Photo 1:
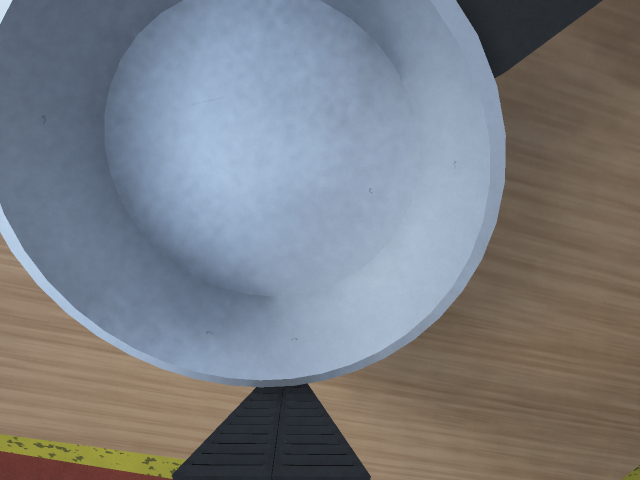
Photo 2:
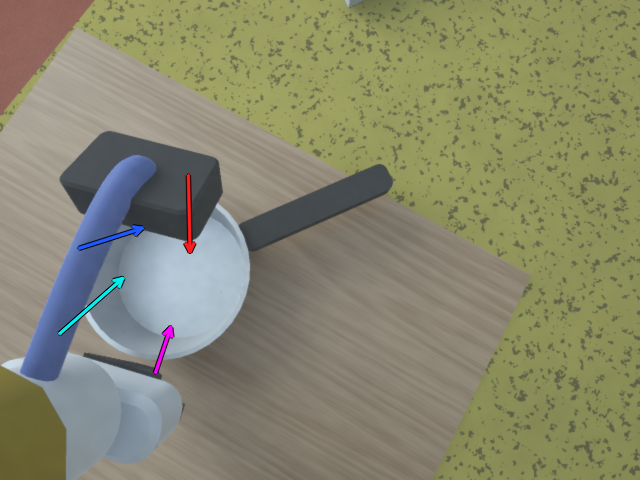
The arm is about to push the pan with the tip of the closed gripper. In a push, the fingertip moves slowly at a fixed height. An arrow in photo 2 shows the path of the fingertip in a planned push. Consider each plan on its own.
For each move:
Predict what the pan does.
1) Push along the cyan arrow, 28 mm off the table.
It slides, and turns clockwise by about 10° (seen from above).
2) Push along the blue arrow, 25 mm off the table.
It slides, and turns clockwise by about 20° (seen from above).
